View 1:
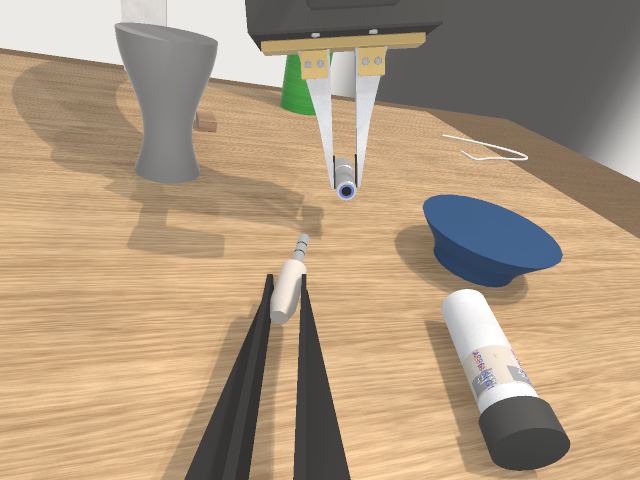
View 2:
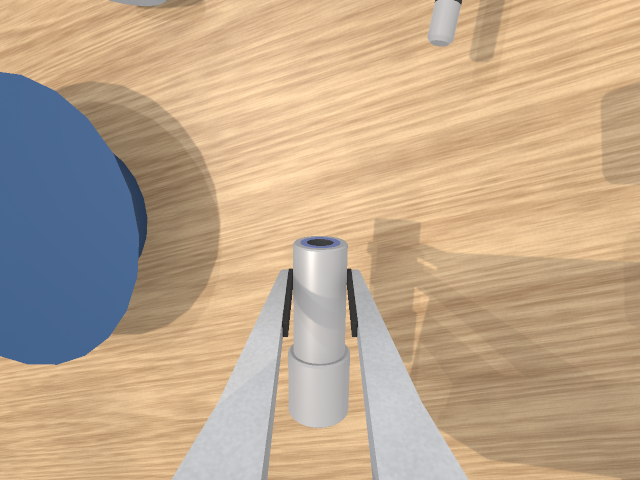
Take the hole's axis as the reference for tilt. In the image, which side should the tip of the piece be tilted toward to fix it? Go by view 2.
Right

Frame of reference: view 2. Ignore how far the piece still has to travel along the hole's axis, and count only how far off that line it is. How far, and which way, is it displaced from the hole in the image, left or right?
27.5 mm right

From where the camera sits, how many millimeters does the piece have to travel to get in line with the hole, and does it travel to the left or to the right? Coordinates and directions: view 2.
27.5 mm, to the left

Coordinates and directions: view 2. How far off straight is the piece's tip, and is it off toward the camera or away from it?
7.5°, toward the camera

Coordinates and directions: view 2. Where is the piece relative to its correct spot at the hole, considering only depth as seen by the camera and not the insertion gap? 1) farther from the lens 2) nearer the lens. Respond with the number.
1

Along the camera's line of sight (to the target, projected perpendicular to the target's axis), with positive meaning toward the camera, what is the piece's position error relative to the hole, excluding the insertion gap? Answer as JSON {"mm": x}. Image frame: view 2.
{"mm": -11.6}
